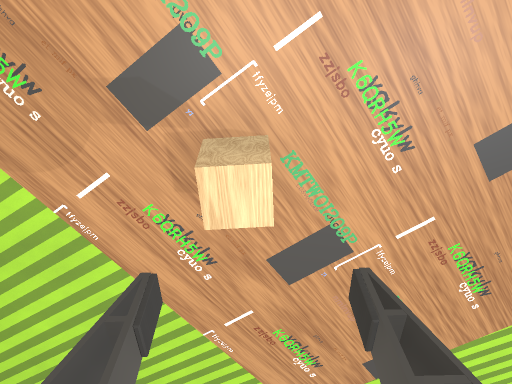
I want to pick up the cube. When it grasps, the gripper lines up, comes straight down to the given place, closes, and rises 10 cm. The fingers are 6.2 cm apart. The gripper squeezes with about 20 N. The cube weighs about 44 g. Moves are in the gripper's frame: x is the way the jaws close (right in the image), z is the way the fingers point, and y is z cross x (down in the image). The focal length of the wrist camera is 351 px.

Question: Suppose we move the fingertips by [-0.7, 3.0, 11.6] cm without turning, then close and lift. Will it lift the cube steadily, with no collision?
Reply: Yes.

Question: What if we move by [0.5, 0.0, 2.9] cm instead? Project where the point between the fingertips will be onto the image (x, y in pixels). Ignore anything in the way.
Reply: [265, 231]

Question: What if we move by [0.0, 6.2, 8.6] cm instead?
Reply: [254, 257]

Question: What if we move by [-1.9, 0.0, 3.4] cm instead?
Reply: [206, 225]

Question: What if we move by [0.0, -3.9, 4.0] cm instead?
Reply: [252, 129]
